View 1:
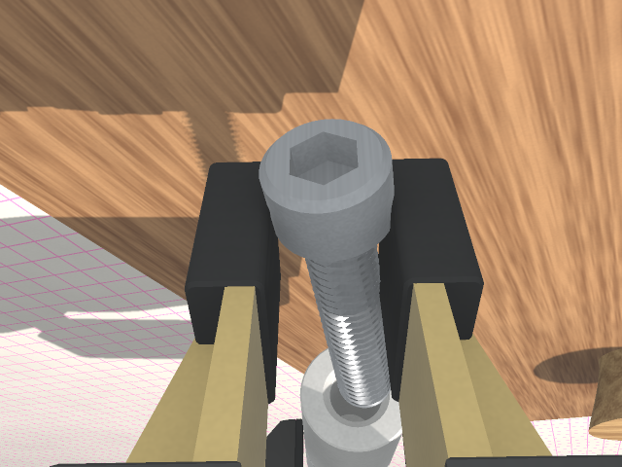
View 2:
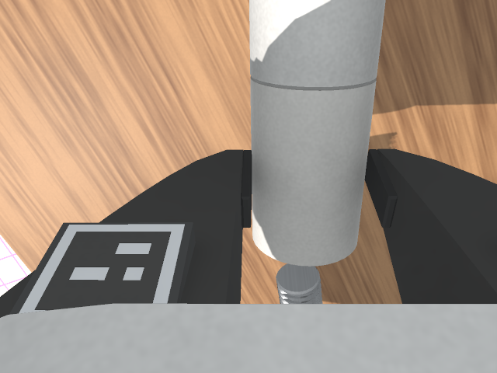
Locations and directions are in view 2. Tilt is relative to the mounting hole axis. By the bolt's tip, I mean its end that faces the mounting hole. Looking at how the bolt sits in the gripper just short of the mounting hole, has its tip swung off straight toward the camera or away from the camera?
Its tip has swung 9.5° toward the camera.
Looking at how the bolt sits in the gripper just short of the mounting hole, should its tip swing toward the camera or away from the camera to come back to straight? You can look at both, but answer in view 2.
Its tip should swing 9.5° away from the camera.
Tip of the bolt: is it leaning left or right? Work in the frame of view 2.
Left.
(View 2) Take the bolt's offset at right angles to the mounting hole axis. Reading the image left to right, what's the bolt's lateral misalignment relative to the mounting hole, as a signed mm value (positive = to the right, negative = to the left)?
-1.2 mm
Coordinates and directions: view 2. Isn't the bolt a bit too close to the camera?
Yes
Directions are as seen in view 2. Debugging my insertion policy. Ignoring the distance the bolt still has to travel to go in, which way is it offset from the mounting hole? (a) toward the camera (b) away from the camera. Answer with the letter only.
a
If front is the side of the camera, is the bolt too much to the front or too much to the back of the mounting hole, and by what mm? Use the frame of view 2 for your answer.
Too much to the front, 1.7 mm.
